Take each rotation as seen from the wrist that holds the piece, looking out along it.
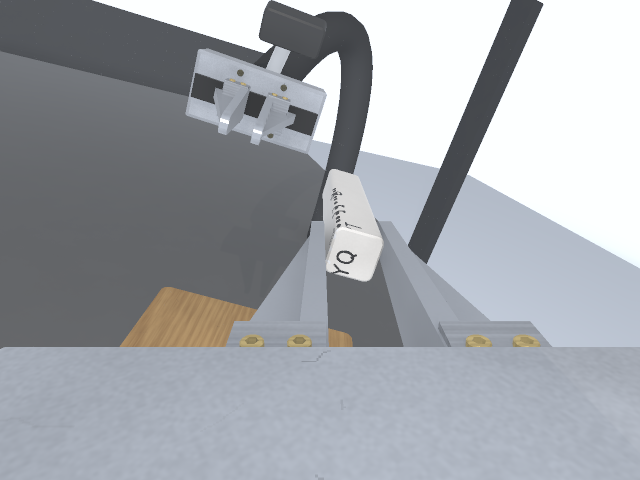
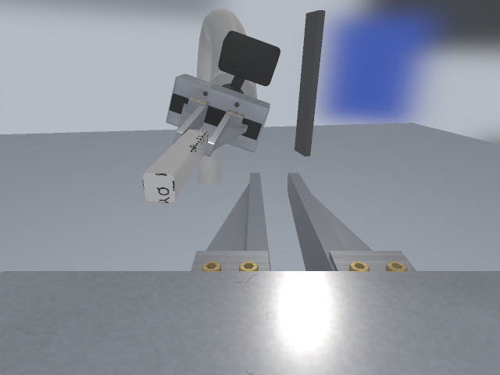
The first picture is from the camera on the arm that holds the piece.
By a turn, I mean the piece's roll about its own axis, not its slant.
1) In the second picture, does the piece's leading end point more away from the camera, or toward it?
toward

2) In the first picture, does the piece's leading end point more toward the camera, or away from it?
away

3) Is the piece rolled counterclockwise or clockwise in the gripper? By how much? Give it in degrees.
clockwise, 17°
